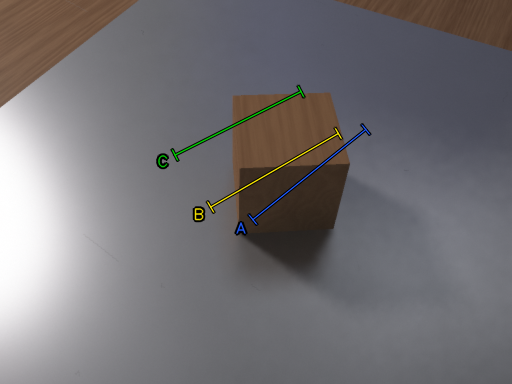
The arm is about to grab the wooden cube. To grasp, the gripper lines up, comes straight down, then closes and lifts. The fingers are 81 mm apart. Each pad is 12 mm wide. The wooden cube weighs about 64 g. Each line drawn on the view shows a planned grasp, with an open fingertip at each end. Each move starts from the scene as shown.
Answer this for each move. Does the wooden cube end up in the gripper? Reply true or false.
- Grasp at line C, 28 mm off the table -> false
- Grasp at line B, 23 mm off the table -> true
